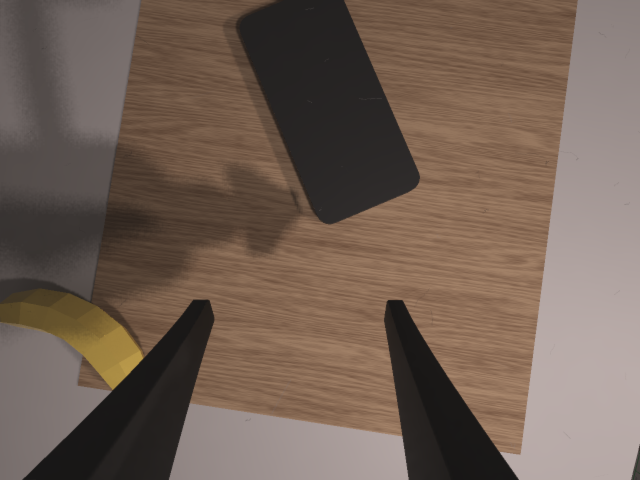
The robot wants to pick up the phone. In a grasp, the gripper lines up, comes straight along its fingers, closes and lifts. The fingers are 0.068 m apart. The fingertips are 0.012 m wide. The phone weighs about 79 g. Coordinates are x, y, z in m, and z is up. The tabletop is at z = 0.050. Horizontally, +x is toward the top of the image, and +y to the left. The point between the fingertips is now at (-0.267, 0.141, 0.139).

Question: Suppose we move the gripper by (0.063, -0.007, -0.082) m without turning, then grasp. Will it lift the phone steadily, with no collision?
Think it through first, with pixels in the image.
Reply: Open fingertips: (269, 190) and (371, 190)
Their height above the table: 0.007 m
Way in: a finger hits the phone at (378, 200).
Answer: No.
